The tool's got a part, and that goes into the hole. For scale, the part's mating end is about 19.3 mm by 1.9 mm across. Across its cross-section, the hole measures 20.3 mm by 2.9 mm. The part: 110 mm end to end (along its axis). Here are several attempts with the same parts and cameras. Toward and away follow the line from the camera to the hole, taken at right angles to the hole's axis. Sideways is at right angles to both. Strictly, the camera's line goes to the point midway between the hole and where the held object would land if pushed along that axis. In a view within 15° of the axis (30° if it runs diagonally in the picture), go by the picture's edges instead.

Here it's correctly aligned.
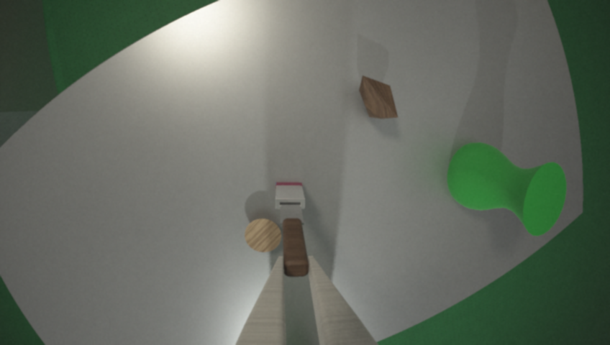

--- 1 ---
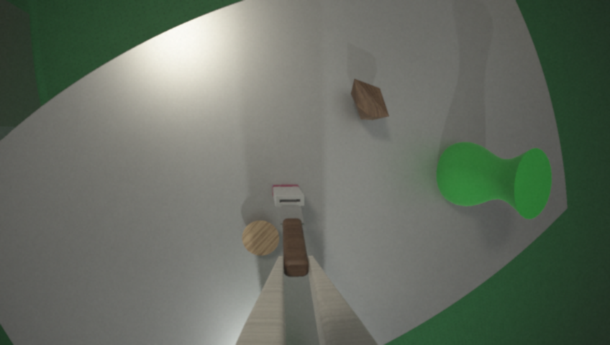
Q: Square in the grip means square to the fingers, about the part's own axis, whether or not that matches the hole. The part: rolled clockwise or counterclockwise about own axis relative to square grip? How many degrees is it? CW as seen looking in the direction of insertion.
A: 0 degrees
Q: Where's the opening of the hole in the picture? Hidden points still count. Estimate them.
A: [289, 201]

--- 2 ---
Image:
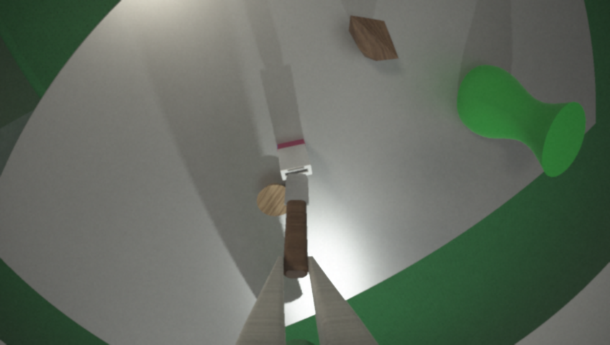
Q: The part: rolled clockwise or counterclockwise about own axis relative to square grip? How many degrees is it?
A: counterclockwise, 1 degree
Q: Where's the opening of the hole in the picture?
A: [296, 172]

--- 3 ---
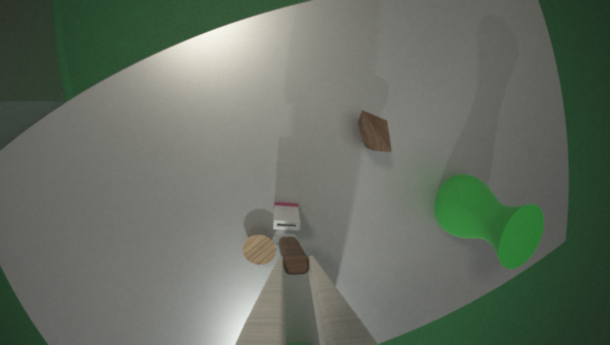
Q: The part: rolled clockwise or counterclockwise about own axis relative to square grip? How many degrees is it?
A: 0 degrees
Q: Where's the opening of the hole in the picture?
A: [286, 225]

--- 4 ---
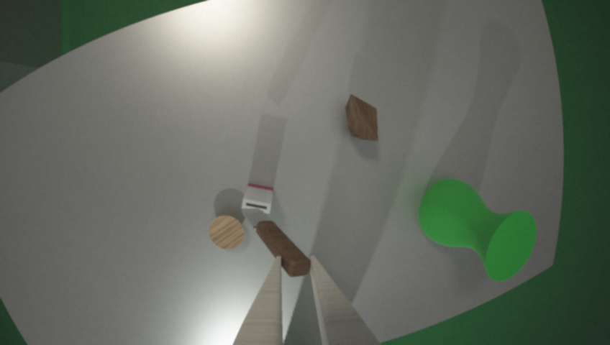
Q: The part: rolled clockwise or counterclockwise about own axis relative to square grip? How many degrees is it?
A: clockwise, 8 degrees
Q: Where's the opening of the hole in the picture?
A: [256, 206]

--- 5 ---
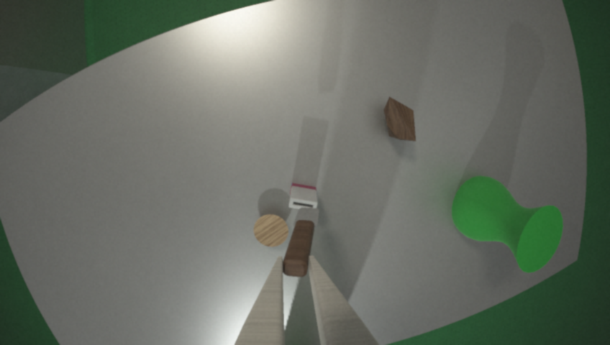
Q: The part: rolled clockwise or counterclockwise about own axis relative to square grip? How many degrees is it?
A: 0 degrees
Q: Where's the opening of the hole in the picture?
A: [303, 204]

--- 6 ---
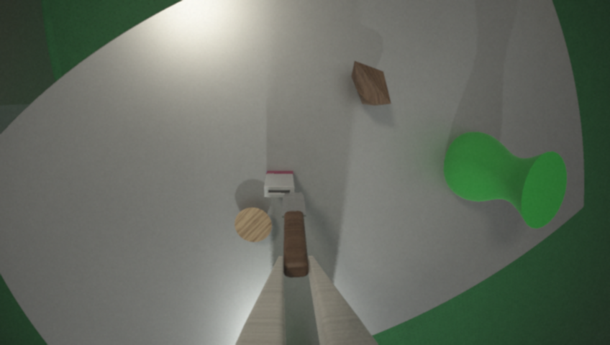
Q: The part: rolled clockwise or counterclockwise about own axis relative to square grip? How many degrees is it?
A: counterclockwise, 4 degrees
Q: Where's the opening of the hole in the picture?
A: [279, 191]

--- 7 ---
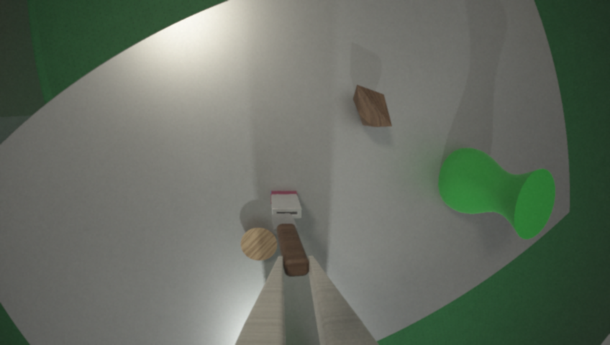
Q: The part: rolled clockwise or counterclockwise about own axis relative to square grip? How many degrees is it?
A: 0 degrees
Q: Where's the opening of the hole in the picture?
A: [287, 213]
